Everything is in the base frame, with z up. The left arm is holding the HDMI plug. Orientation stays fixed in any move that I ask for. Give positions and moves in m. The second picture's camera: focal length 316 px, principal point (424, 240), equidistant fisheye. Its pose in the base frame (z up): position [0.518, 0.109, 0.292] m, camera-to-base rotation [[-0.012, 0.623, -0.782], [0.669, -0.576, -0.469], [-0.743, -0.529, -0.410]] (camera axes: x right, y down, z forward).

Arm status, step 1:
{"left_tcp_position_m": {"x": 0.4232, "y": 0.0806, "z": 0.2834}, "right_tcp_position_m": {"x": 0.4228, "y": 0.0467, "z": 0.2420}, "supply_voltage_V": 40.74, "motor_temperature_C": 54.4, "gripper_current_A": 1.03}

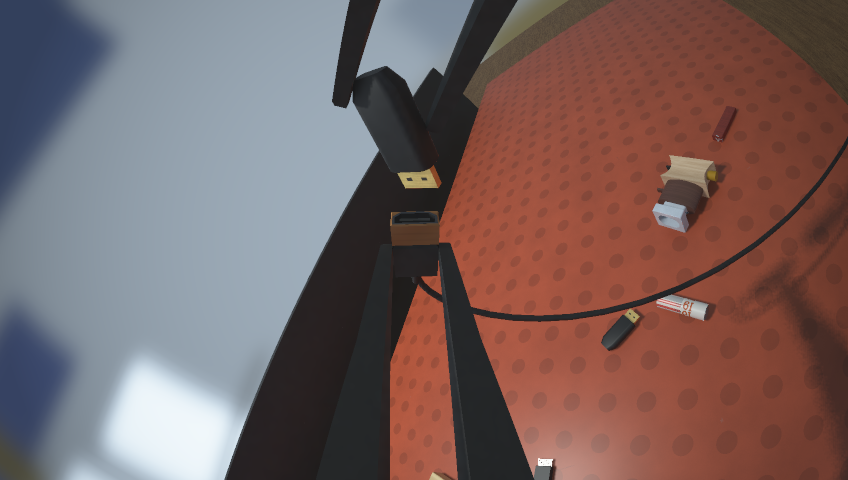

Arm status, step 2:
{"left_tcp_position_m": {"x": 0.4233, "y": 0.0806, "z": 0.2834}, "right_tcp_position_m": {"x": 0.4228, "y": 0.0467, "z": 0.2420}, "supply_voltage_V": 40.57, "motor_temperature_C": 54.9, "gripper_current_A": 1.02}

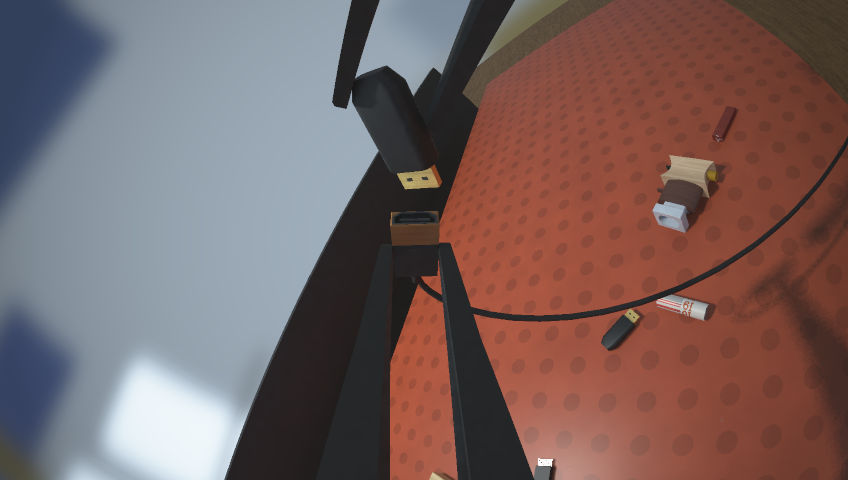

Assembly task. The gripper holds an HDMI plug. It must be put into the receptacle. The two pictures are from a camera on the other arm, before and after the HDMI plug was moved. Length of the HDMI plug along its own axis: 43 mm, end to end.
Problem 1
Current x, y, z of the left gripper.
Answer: {"x": 0.4233, "y": 0.0806, "z": 0.2834}

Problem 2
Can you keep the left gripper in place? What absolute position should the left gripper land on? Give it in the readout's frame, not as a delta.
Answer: {"x": 0.4233, "y": 0.0806, "z": 0.2834}
